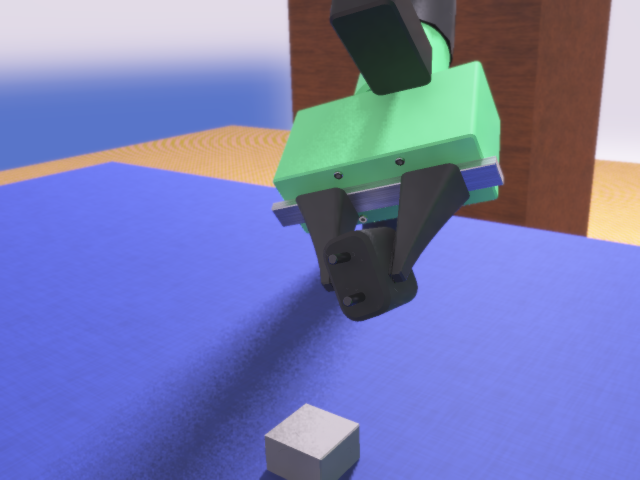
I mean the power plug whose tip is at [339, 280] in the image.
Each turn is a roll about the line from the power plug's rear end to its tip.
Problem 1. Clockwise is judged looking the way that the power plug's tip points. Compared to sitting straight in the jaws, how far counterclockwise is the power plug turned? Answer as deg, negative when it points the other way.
-11.1
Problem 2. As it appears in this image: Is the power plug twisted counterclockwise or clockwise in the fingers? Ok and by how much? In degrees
counterclockwise, 11.1°
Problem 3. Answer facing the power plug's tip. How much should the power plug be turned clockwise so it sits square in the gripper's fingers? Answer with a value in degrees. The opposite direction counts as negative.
11.1
